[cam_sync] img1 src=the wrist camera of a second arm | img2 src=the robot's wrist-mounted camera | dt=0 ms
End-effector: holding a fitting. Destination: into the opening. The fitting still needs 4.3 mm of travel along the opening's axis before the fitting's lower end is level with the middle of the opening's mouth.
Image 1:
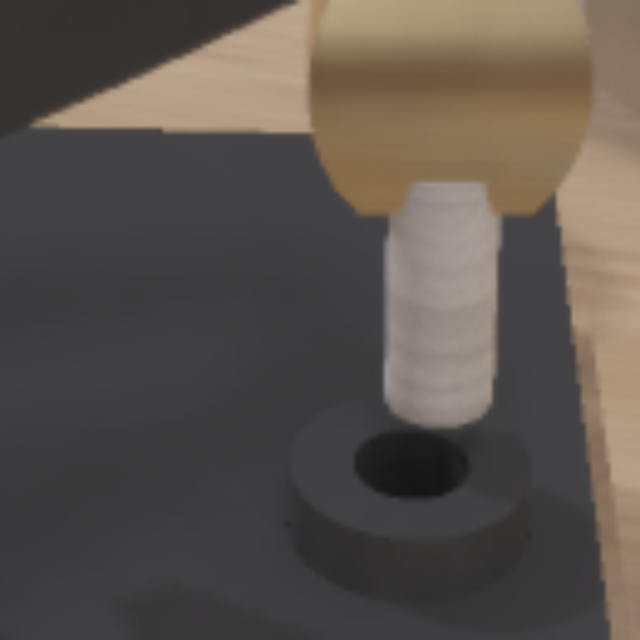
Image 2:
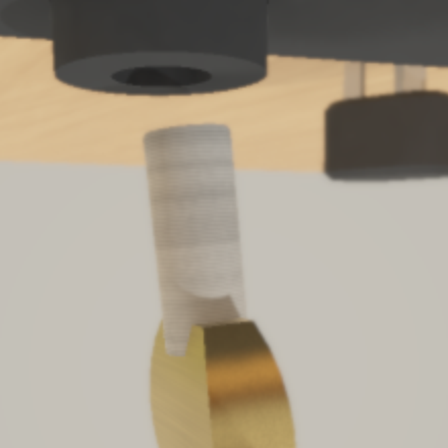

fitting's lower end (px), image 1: (438, 399)
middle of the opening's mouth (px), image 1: (411, 464)
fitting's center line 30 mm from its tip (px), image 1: (448, 49)
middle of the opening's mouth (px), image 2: (162, 77)
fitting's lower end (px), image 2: (186, 130)
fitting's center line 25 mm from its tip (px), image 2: (212, 389)
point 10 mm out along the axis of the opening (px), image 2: (165, 192)
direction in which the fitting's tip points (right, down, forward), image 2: [-0.09, -0.98, -0.18]
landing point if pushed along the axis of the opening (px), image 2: (184, 83)
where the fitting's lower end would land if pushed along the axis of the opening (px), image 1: (435, 443)
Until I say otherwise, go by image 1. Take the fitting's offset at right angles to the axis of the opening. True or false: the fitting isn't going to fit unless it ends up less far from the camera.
True
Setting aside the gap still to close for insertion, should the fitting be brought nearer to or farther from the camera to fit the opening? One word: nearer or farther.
nearer
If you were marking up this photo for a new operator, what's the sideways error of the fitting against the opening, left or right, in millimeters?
Right, 1.8 mm
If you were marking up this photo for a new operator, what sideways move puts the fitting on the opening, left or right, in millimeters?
Left, 1.8 mm
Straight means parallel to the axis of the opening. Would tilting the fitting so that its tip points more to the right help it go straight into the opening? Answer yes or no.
no
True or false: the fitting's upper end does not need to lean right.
false
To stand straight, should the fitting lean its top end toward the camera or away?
toward
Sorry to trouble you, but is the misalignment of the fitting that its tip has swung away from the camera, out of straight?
No
